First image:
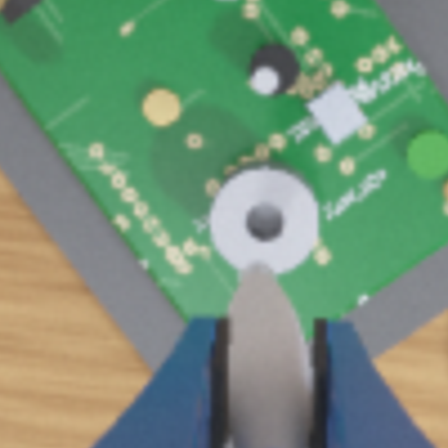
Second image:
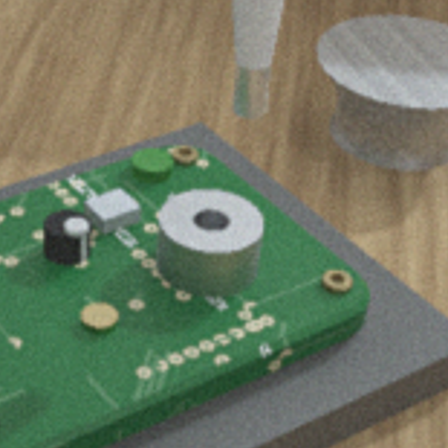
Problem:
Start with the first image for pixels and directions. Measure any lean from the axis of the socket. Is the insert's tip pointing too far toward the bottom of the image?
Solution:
Yes

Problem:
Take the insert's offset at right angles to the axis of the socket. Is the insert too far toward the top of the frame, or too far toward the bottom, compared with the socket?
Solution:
Too far toward the bottom

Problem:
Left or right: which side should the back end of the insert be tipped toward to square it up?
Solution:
Left

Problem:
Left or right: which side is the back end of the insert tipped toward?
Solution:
Right
